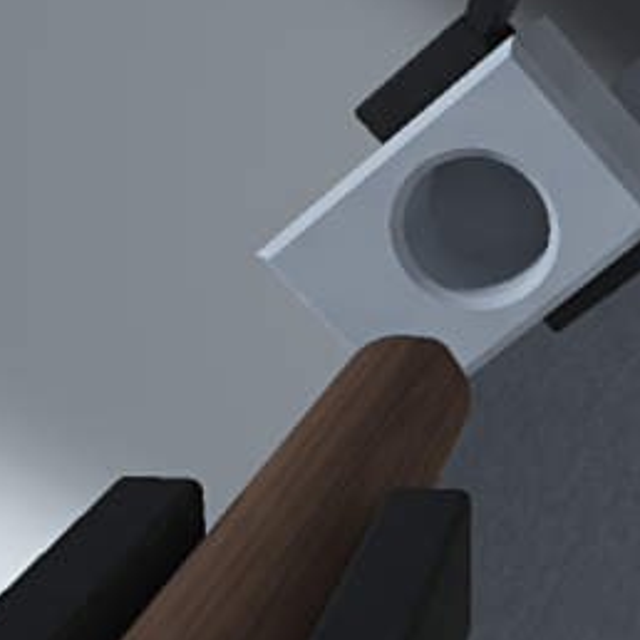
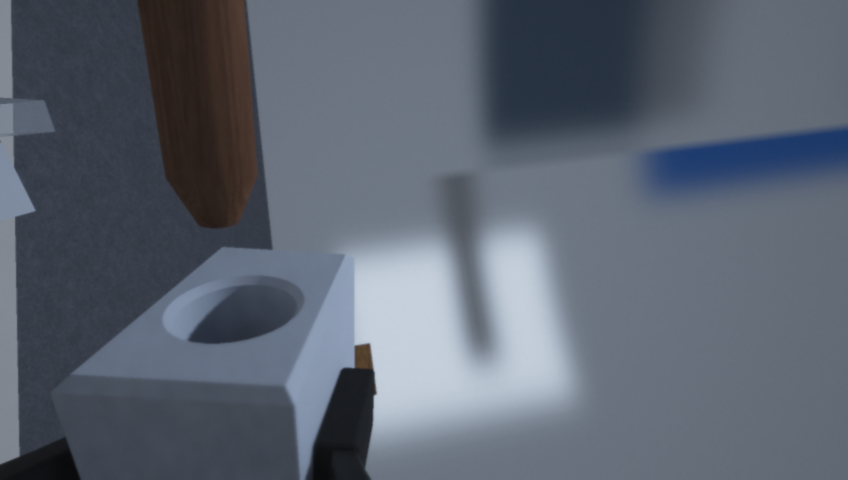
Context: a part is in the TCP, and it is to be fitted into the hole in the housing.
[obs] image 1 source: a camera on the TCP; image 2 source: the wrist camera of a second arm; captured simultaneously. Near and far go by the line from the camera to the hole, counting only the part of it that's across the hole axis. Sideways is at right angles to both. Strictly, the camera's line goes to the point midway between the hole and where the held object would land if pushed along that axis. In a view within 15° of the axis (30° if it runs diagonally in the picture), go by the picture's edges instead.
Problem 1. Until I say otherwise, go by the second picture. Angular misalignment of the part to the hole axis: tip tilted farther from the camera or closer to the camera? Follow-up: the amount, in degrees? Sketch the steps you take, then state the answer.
If it were straight, the part would be seen about 71° from end-on
It's seen about 71° from end-on
Its tail end leans 71 - 71 = 0°
So: 0°
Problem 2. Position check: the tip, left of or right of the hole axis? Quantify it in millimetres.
left, 1.5 mm
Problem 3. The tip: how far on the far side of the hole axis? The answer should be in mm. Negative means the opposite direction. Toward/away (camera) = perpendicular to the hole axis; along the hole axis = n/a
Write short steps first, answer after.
The second picture: tip at x=218, y=221, hole at x=237, y=304
The first picture: tip at x=425, y=363, hole at x=474, y=230
Let g be the gap along the axis, d the offset away from the second picture's camera, and s the offset to the right in the second picture
s ≈ -1.5 mm
In the second picture it looks 18.3 mm out along the axis: 0.87 g + 0.49 d = 18.3
In the first picture it looks 19.2 mm out along the axis: 0.34 g + 0.92 d + 0.2 s = 19.2
Solving: g = 11.5 mm, d = 17.0 mm
So: 17.0
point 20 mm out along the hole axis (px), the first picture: x=444, y=274
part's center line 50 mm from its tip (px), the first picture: x=286, y=582
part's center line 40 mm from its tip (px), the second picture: x=194, y=13
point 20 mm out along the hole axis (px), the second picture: x=225, y=206
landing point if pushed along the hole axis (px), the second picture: x=225, y=269
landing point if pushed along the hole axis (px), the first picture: x=444, y=332
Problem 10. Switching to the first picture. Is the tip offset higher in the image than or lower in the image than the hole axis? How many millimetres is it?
lower, 16.1 mm
